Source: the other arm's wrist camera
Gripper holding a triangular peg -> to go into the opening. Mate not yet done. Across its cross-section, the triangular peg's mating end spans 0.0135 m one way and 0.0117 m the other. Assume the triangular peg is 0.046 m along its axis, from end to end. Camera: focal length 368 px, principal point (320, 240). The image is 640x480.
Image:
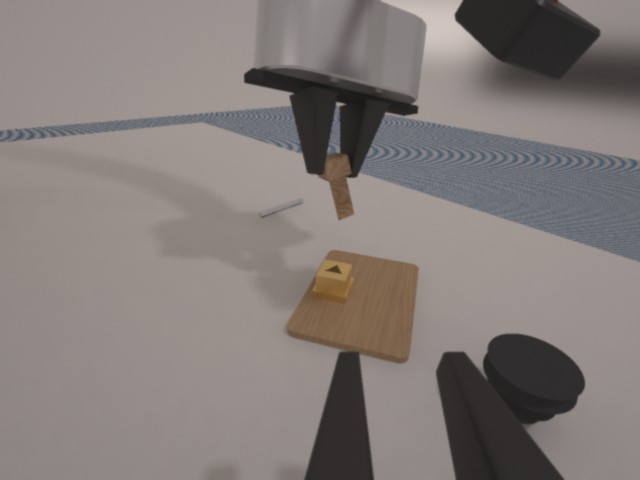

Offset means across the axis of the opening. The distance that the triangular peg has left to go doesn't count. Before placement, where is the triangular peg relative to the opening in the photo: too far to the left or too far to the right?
It's too far to the right.
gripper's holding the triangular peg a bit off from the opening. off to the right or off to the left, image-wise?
to the right
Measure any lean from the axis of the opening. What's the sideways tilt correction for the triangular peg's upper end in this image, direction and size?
Right, 17°
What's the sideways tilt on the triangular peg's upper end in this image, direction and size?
Left, 17°
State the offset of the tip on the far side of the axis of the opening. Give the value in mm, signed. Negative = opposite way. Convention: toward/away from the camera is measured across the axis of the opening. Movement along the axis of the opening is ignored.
3.3
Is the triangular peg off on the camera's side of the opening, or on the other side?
the other side
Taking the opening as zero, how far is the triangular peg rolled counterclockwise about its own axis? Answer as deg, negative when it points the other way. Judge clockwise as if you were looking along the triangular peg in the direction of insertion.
39
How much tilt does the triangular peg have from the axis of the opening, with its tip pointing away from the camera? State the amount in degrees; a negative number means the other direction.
-1
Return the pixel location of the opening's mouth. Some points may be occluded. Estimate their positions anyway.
(334, 269)
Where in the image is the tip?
(344, 216)
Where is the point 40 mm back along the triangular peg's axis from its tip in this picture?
(332, 165)
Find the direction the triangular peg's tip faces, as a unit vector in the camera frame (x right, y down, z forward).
[0.24, 0.88, 0.41]
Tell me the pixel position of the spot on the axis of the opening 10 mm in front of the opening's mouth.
(335, 259)
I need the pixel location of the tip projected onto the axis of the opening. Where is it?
(338, 217)
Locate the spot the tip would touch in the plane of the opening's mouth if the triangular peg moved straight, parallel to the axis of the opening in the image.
(340, 268)
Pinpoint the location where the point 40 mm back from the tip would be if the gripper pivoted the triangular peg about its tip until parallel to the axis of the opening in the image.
(348, 164)
